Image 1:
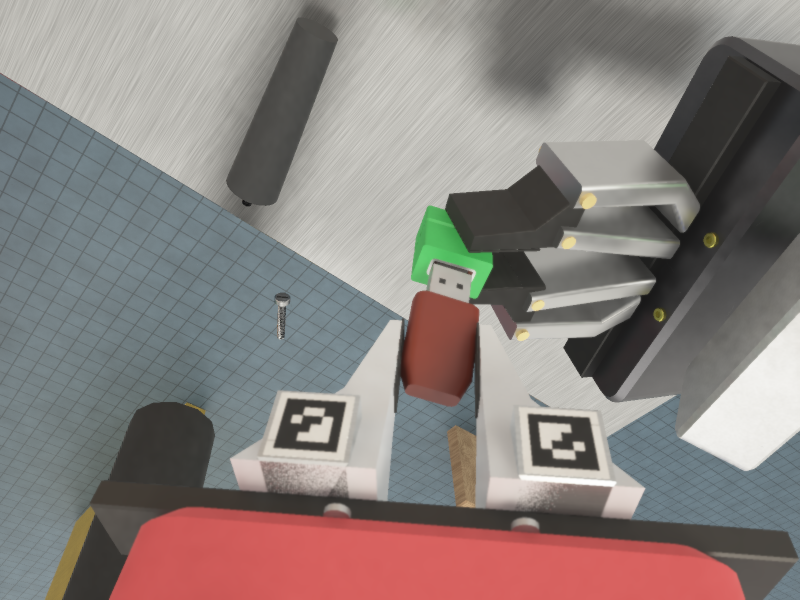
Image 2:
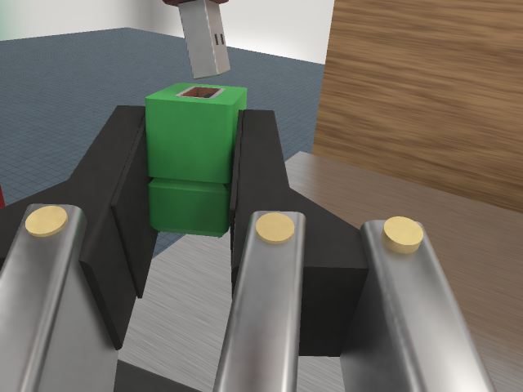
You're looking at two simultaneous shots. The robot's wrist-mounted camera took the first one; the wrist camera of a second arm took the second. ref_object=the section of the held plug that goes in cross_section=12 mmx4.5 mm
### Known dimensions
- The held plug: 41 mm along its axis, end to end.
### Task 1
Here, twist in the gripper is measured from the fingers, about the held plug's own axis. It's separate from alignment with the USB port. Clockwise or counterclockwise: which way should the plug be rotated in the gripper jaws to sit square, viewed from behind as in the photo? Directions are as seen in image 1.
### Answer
Counterclockwise
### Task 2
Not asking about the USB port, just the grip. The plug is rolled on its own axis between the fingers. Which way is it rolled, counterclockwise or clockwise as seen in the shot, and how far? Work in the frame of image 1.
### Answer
Clockwise, 17.0°
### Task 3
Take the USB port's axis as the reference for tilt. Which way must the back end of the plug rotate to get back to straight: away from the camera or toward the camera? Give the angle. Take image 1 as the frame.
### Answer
Toward the camera, 12.2°
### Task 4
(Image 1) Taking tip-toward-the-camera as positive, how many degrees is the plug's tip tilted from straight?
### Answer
12.2 degrees
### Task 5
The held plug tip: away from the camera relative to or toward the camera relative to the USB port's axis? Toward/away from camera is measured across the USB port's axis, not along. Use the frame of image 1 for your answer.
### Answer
Toward
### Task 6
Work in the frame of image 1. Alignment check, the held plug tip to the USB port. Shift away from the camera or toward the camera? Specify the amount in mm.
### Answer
2.0 mm away
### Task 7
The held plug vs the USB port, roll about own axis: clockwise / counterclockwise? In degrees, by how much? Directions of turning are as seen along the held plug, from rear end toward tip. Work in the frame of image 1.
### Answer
1.0° clockwise
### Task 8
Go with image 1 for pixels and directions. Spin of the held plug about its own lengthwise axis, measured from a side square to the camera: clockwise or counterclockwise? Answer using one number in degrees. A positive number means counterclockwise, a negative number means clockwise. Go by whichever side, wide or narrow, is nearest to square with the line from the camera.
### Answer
-13.9
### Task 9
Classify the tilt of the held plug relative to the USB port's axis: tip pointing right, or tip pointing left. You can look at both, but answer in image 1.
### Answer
Right
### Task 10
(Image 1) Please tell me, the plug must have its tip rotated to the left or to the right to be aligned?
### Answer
To the left.
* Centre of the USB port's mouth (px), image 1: (451,272)
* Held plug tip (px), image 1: (450,273)
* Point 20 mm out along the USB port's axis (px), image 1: (449,316)
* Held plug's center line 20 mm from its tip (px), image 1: (442,328)
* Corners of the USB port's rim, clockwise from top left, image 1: (434,260), (473,271), (467,284), (429,272)
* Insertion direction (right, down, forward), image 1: [0.09, -0.64, 0.77]
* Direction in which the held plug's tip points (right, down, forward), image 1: [0.16, -0.78, 0.60]
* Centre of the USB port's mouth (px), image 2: (202,92)
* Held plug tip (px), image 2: (213,75)
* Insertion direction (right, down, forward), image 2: [-0.06, 0.93, 0.36]
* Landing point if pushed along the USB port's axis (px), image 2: (212,92)
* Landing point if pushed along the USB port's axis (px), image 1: (451,267)
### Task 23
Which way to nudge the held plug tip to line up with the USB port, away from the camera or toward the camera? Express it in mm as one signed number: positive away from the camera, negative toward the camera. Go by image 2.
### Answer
-0.3
